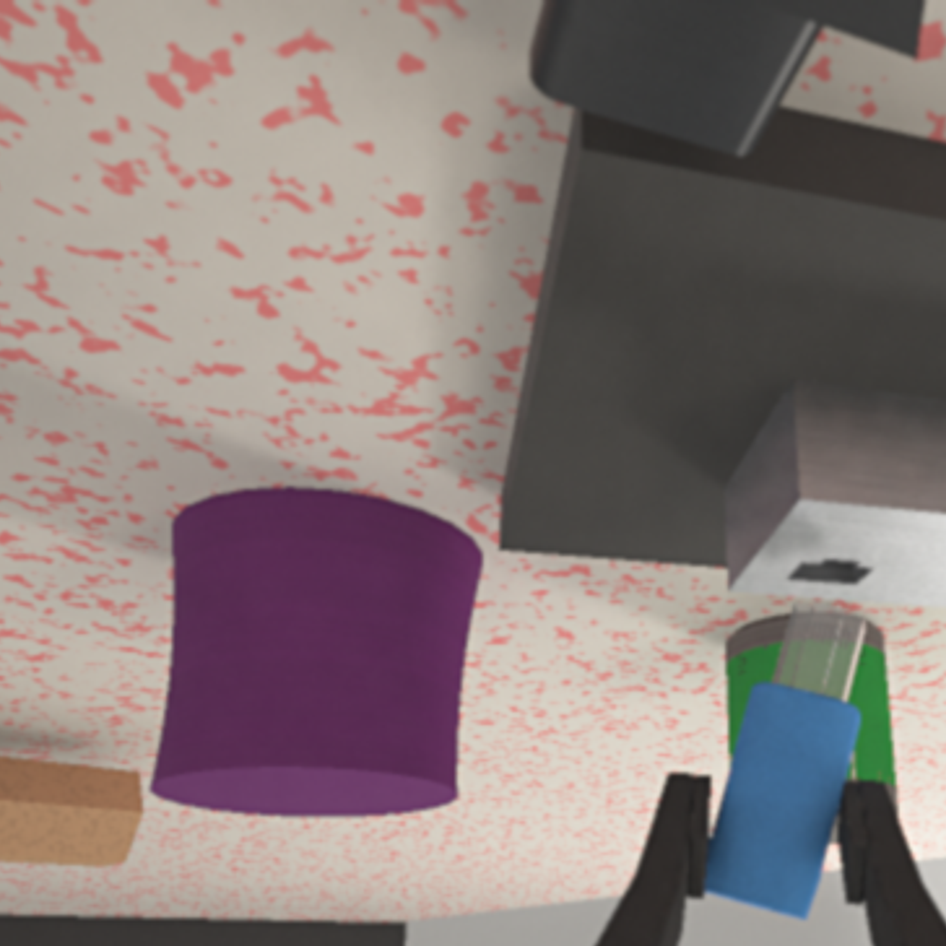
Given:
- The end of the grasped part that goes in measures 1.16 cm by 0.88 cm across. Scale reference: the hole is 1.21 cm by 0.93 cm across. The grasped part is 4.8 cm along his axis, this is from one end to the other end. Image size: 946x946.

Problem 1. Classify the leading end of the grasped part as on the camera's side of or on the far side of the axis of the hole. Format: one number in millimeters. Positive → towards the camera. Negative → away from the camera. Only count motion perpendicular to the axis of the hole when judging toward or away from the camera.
1.6
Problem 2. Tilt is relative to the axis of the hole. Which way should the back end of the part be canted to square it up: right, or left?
It should be canted right.
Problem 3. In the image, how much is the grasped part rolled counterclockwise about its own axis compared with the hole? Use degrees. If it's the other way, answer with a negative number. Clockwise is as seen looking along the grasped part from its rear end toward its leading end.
23
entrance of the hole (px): (829, 573)
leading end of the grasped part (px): (830, 614)
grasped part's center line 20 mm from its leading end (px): (799, 730)
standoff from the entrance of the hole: 7.9 mm
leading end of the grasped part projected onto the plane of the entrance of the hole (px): (827, 570)
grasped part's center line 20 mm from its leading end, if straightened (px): (838, 733)
